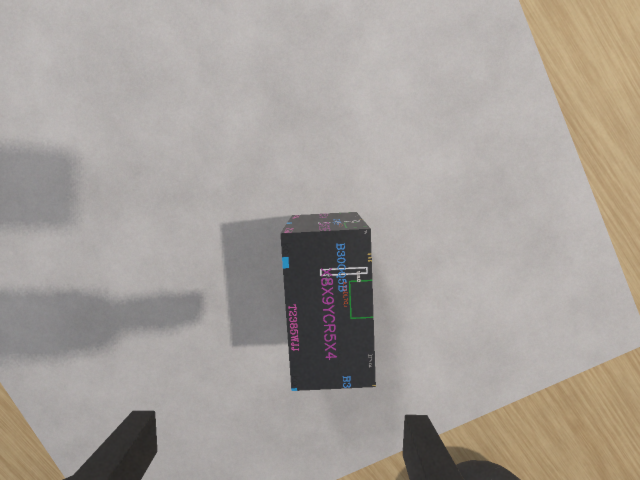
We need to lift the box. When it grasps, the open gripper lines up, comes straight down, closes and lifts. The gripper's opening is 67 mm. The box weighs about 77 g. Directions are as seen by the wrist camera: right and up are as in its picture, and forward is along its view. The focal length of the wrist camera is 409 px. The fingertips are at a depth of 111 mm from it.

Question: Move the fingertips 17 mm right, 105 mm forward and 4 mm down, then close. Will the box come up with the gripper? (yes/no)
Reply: yes

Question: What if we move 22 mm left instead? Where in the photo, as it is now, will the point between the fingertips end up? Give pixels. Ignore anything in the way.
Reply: (200, 433)

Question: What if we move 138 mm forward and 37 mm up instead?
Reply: (302, 265)

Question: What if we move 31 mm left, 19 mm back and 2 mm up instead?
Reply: (133, 464)

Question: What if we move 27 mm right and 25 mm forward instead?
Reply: (369, 397)

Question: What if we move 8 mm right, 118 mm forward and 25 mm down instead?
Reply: (314, 377)

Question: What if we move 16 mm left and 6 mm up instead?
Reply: (220, 411)

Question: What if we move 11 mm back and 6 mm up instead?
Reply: (275, 428)
